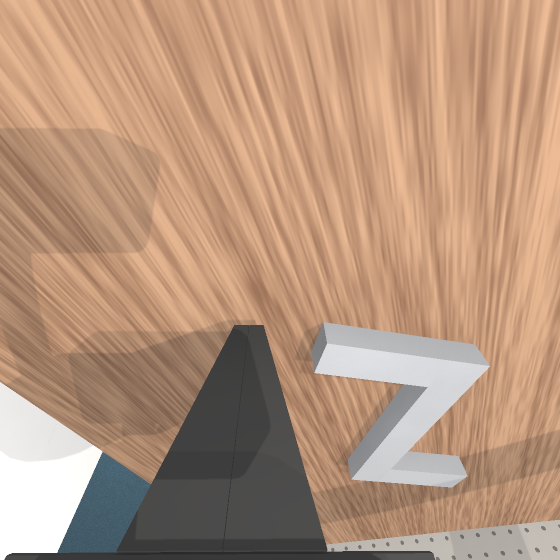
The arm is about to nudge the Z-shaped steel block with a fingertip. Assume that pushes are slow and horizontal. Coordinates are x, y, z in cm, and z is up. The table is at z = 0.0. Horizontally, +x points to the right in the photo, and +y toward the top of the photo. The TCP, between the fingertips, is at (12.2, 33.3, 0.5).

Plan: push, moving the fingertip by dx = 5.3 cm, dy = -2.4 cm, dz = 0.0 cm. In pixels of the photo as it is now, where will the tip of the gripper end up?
(361, 369)

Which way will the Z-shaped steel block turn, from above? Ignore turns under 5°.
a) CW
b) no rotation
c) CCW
a
